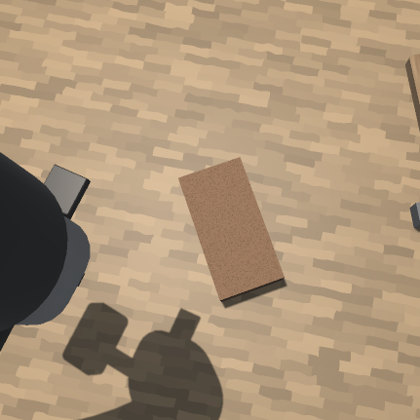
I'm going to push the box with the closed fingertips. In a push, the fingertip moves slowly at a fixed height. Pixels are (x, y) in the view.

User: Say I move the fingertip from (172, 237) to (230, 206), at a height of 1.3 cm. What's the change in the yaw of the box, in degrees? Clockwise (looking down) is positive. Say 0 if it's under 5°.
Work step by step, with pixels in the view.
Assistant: In the view, it goes mostly right.
The center of mass is at (230, 229).
The push's line passes above the center of mass.
Pushing right, above the center of mass, turns it clockwise.
Answer: 33
